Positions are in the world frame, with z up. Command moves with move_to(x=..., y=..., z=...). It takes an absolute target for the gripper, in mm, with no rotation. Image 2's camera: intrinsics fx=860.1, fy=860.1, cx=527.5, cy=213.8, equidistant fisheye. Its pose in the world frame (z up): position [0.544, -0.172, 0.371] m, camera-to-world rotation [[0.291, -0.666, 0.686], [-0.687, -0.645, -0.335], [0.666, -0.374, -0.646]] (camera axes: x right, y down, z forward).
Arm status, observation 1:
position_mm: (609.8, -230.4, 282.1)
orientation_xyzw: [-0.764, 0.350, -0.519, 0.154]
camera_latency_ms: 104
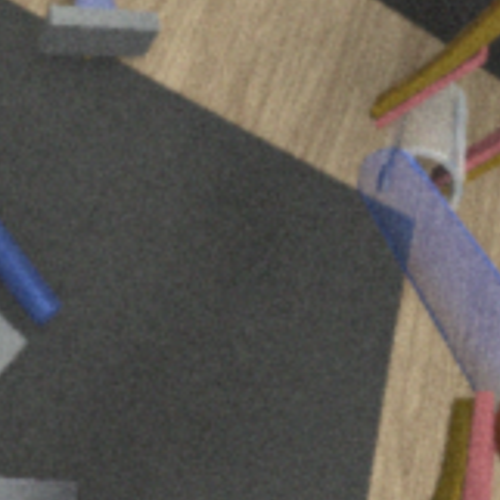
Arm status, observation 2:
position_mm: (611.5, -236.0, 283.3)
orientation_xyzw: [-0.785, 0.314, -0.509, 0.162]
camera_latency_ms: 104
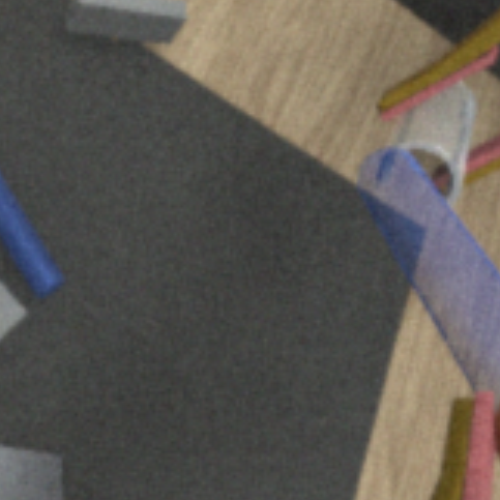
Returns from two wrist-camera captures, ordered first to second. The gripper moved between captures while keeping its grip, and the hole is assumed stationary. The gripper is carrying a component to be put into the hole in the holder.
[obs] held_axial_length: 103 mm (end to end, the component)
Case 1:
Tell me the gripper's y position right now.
-236.0
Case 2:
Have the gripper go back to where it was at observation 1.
move_to(x=609.8, y=-230.4, z=282.1)
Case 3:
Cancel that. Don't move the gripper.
move_to(x=611.5, y=-236.0, z=283.3)
